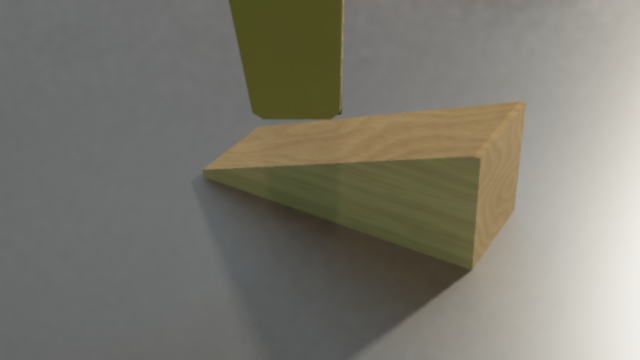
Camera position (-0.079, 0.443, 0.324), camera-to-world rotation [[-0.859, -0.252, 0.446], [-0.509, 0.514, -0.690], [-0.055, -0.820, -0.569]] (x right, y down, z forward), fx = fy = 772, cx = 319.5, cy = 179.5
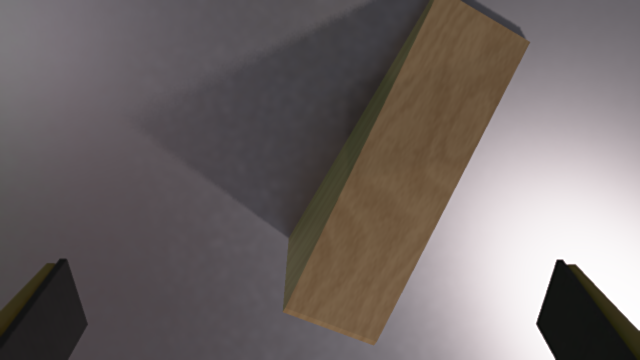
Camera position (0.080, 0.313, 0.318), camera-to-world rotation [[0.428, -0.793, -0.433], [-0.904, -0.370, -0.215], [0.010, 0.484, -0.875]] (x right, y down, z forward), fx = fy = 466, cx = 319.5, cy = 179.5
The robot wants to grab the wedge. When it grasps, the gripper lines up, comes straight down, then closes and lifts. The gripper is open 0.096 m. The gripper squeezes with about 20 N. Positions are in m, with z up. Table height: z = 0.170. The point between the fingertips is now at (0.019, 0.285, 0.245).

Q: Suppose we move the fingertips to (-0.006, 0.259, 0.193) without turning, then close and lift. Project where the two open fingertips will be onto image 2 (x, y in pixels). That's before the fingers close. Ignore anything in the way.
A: (211, 262) and (493, 262)

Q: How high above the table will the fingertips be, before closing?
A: 0.023 m

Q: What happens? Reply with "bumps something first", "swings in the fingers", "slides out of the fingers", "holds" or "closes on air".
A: holds
